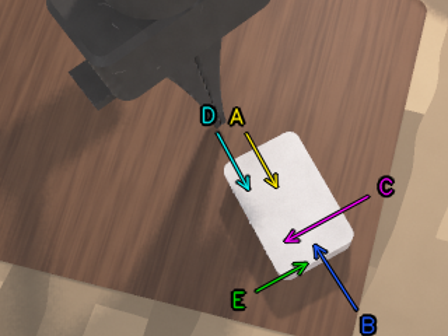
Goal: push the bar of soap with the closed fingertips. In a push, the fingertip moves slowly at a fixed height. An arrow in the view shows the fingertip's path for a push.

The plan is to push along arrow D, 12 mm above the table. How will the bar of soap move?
It slides, and turns counterclockwise by about 10° (seen from above).
